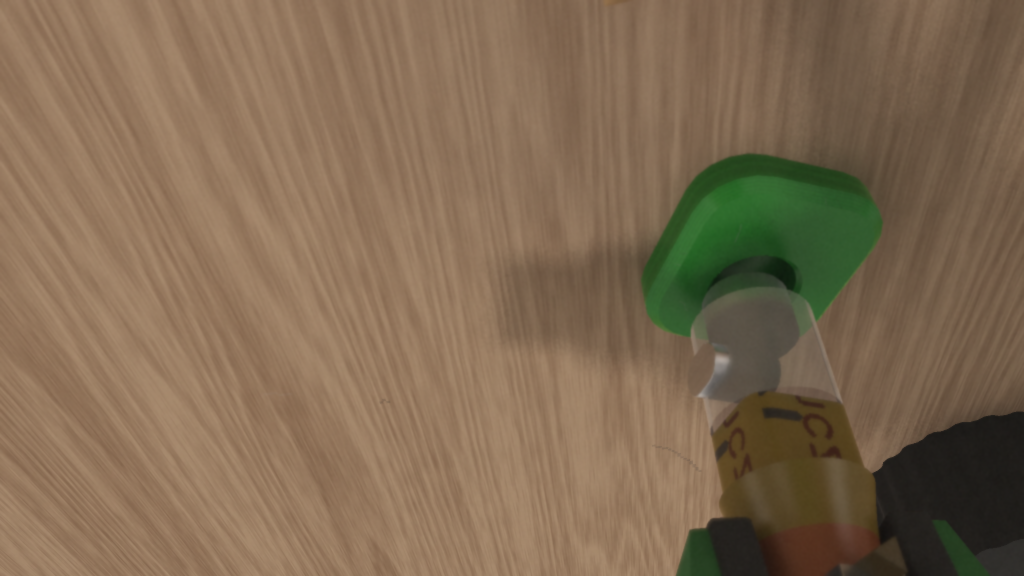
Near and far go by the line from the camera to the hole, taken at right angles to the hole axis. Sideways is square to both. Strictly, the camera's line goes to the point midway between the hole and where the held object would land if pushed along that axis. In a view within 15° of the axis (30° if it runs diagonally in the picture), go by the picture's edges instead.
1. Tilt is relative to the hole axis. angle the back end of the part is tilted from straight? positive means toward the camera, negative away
-3°
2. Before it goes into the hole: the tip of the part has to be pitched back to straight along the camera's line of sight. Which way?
Away from the lens
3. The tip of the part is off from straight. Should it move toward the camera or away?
away
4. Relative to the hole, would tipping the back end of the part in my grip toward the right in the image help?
Yes
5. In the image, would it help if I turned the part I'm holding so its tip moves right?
No
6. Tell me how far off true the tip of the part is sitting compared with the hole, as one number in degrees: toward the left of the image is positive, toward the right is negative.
-2°
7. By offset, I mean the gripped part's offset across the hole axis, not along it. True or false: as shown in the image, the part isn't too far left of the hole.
False
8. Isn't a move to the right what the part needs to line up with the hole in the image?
Yes
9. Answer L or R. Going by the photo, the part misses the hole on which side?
L
